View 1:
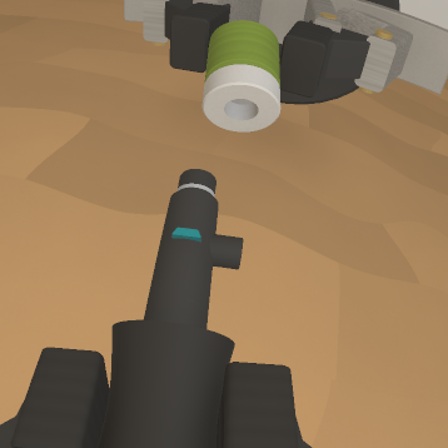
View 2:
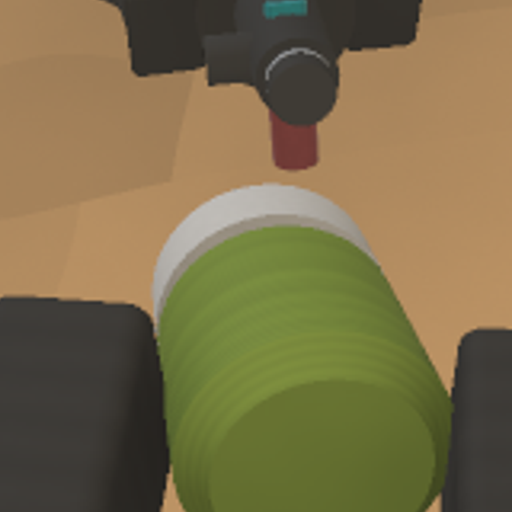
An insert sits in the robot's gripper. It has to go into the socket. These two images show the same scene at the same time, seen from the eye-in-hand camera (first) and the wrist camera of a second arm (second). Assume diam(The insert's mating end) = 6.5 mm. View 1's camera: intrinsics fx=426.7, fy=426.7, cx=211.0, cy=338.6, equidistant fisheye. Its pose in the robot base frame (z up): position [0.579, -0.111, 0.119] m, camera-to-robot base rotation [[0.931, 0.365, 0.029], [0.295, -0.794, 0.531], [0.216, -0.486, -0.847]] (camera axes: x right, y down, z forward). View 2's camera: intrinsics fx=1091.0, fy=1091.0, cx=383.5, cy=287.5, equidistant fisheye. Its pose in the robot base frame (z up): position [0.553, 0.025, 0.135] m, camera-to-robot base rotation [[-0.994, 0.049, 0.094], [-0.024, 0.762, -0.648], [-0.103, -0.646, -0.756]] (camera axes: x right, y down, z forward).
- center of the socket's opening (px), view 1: (241, 109)
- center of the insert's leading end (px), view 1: (198, 178)
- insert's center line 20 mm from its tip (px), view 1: (181, 284)
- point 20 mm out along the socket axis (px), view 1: (237, 186)
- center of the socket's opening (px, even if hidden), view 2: (264, 287)
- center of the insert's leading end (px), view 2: (303, 95)
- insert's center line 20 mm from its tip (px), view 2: (283, 34)
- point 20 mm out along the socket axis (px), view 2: (234, 189)
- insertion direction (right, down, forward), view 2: [0.23, 0.45, -0.86]
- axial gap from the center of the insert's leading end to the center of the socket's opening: 23.3 mm
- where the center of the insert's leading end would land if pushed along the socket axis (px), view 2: (356, 186)
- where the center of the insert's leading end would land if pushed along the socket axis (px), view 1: (207, 84)
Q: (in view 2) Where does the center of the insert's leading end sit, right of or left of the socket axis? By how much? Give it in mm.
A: 9.2 mm right
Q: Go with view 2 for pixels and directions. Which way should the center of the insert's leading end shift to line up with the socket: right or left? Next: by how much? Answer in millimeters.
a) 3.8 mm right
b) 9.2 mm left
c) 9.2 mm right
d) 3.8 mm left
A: b
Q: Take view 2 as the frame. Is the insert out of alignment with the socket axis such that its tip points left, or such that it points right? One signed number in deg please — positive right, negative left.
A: -3.9
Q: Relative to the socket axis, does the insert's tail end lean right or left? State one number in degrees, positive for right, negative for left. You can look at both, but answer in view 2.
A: 3.9
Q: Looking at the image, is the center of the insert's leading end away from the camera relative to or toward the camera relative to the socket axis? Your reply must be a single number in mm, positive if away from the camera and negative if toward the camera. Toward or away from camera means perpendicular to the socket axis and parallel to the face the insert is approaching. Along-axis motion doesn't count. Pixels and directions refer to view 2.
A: -4.6
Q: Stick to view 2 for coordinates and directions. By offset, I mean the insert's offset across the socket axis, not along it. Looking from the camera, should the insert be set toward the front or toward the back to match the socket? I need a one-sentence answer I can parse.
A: It should be set toward the back.
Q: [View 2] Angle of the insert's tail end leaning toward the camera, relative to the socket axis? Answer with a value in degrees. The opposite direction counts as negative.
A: 1.4
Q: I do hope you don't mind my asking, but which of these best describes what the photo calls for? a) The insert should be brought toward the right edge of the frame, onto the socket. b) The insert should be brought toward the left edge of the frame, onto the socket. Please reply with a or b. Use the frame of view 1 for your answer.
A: a
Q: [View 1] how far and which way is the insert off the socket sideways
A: 7.2 mm left
